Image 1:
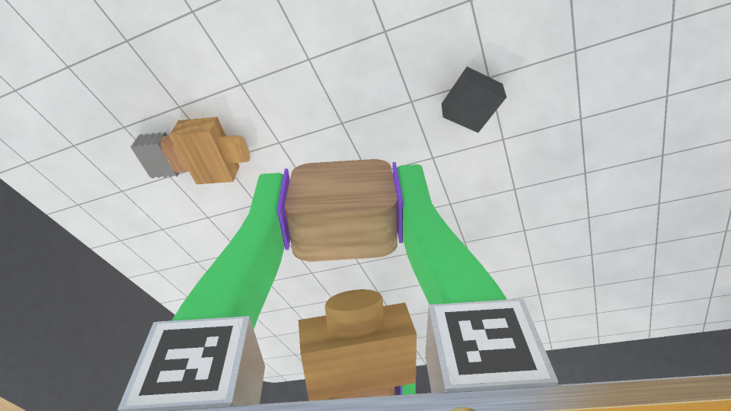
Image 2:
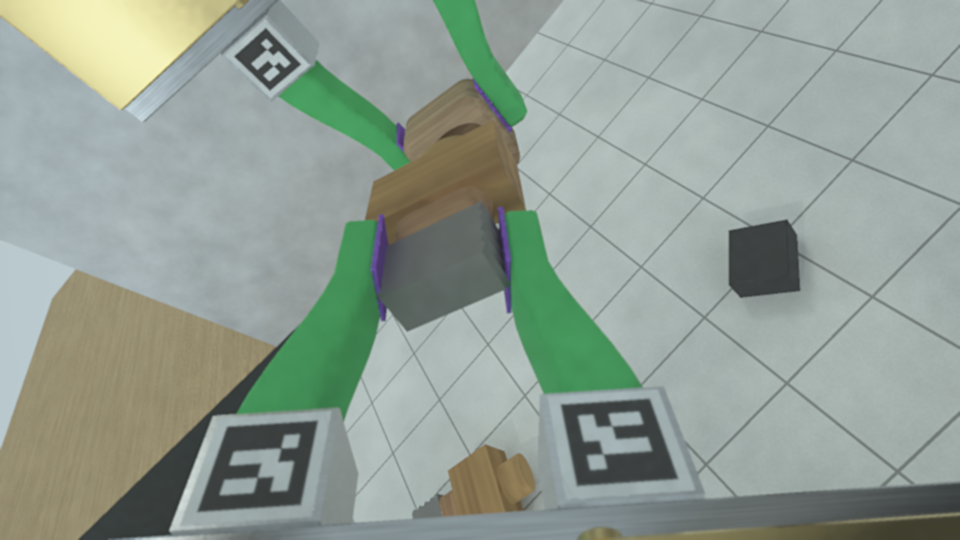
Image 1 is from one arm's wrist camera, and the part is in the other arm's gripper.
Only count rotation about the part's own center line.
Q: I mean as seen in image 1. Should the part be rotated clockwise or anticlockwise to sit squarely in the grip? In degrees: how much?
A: anticlockwise, 25°
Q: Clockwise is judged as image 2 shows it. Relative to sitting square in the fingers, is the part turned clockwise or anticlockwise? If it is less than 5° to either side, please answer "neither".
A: anticlockwise
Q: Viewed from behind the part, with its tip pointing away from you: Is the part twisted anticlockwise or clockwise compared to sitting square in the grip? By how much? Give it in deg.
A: anticlockwise, 25°
